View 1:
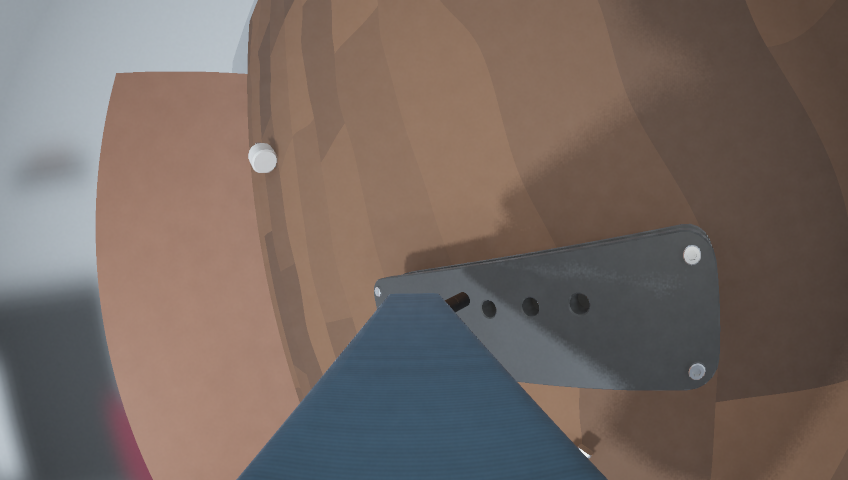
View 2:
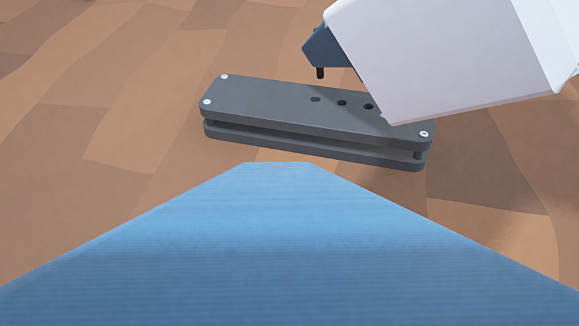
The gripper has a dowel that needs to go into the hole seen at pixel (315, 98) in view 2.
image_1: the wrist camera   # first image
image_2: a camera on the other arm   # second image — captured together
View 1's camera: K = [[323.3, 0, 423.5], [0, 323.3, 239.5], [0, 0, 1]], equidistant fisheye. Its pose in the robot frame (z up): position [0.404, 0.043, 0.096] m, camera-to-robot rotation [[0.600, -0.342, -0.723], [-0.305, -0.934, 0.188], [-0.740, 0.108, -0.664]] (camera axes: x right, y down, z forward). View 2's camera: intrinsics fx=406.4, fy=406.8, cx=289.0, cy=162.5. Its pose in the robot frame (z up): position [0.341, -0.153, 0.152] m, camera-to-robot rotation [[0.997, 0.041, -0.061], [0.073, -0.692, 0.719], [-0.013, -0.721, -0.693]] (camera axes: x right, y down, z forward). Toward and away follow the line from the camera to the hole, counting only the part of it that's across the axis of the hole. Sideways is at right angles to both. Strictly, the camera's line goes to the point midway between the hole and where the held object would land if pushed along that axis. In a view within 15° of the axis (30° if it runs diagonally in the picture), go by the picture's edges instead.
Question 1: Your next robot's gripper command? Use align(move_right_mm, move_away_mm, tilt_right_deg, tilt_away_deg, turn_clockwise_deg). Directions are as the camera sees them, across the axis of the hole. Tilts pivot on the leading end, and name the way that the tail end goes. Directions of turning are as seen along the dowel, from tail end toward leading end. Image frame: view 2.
align(-2.2, -5.5, 5, 6, 0)
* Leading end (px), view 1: (465, 298)
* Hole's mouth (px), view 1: (488, 309)
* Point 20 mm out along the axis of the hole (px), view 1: (441, 329)
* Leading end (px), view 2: (320, 77)
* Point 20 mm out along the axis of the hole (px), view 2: (316, 67)
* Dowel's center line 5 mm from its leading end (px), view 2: (319, 69)
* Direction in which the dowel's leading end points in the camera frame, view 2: [0.11, 0.64, 0.76]
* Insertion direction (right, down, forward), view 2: [0.01, 0.72, 0.69]
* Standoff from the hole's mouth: 10.5 mm
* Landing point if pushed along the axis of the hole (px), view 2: (319, 93)
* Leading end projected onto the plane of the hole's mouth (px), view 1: (488, 290)

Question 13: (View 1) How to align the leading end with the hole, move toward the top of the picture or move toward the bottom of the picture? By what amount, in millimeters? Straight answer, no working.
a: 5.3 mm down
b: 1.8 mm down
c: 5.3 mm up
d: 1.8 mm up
a

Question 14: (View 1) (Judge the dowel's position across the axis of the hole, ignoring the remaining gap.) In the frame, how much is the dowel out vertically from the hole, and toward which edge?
5.3 mm, toward the top edge
